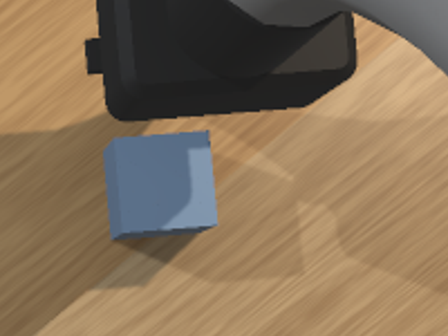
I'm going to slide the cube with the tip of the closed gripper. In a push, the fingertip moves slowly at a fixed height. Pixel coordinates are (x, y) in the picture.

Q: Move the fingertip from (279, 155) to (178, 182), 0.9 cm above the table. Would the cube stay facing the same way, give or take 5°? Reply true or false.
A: true
